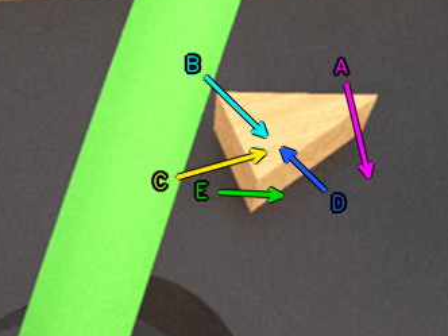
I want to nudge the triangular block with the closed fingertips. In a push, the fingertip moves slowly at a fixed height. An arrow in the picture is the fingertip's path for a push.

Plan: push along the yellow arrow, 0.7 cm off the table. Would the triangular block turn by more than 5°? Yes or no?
No
